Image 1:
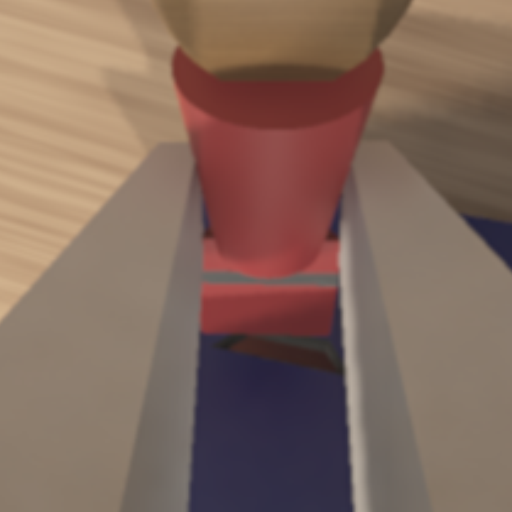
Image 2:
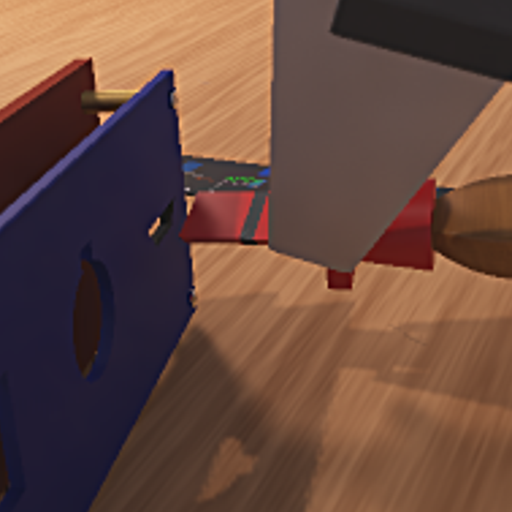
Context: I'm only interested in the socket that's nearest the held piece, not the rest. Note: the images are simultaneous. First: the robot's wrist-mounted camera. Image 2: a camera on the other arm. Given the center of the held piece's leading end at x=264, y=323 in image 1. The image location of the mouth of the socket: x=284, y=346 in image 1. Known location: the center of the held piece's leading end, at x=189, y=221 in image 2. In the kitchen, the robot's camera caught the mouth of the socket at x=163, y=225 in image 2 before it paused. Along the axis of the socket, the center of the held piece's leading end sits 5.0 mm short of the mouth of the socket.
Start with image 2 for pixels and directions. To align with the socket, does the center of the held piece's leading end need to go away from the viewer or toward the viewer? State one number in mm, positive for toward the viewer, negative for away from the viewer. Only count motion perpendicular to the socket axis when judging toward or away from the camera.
2.8

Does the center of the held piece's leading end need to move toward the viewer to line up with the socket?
Yes

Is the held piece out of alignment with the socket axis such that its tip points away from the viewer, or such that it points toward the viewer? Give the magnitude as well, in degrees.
Away, 1 degree

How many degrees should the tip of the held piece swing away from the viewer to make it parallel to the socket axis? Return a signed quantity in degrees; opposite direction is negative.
-1

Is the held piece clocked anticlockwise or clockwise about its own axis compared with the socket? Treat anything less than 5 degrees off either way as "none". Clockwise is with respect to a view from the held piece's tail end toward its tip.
Anticlockwise
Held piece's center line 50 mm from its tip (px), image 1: x=276, y=63
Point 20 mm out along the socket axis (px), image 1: x=287, y=268
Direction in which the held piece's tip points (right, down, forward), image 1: [0.08, 0.58, 0.81]
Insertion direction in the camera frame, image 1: [0.10, 0.58, 0.81]
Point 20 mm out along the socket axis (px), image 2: x=256, y=225
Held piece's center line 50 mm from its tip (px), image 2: x=433, y=224
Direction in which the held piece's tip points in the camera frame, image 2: [-0.94, -0.01, 0.34]
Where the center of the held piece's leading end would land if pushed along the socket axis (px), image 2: x=166, y=221
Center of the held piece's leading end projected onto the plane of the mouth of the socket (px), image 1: x=264, y=340
